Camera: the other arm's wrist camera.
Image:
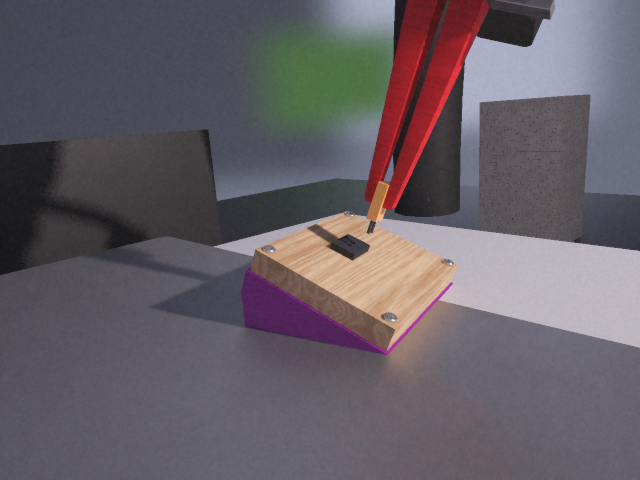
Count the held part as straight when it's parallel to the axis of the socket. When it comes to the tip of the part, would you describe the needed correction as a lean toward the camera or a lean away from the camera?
Away
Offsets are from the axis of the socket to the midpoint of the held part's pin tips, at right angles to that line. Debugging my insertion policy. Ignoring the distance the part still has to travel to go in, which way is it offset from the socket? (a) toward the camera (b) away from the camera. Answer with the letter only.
a
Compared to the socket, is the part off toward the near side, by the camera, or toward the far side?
Toward the near side, 2.5 mm.
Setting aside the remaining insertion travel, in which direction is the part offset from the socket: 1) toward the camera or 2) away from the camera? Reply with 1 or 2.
1
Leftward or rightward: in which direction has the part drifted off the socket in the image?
Rightward
